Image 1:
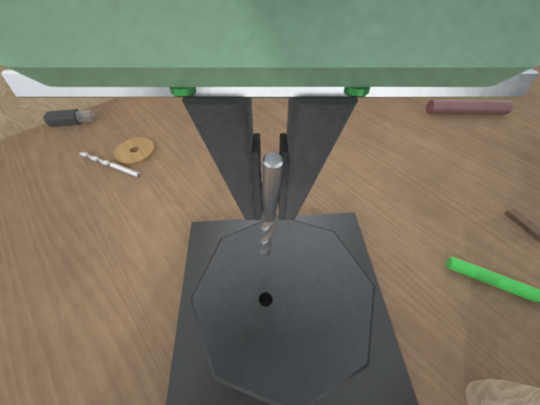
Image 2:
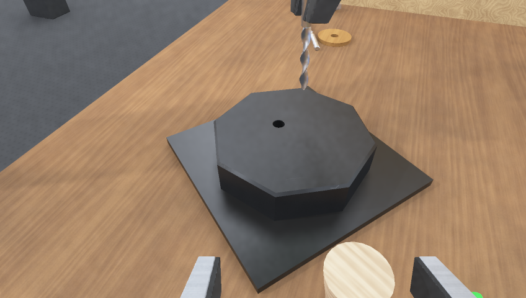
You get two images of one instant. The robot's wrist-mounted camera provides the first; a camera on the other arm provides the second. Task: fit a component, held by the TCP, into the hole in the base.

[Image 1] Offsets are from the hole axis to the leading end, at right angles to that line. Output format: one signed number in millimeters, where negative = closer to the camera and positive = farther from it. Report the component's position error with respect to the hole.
17.4
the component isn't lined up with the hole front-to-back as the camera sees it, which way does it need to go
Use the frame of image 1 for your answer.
forward, toward the camera
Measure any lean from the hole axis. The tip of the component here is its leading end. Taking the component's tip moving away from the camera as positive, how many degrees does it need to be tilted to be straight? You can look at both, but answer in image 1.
-5°
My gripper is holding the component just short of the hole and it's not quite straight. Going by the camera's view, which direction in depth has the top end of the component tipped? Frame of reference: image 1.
Toward the camera
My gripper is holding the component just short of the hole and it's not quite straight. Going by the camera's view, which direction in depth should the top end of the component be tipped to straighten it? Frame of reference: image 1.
Away from the camera
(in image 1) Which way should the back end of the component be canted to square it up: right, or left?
It should be canted left.
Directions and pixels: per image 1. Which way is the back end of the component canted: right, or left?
It's canted right.
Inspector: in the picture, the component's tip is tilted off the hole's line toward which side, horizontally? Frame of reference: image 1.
Left
